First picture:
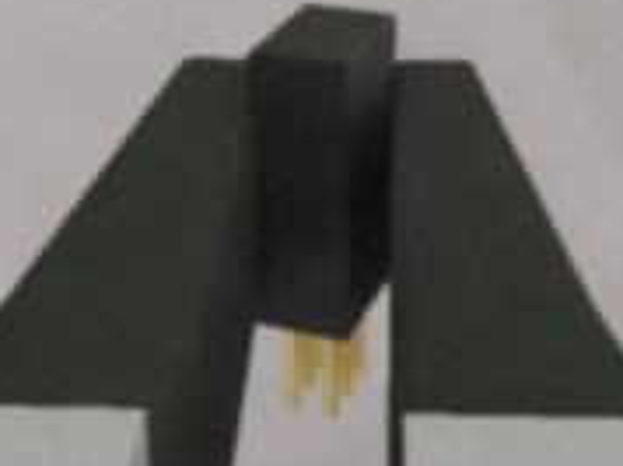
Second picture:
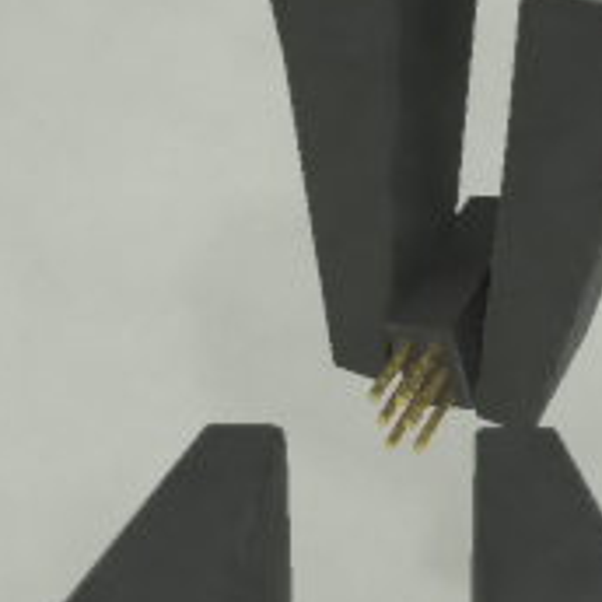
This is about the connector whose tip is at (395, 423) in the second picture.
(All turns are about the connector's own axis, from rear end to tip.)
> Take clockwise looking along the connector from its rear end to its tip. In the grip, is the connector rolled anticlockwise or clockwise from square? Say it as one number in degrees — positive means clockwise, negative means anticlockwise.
18.7
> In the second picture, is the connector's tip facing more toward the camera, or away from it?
toward
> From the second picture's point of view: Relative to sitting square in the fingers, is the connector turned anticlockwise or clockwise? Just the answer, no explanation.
anticlockwise
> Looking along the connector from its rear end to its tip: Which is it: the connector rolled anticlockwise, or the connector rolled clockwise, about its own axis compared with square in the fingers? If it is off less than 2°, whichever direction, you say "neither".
clockwise
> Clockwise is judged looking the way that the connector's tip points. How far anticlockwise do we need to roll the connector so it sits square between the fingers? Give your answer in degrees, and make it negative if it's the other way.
18.7
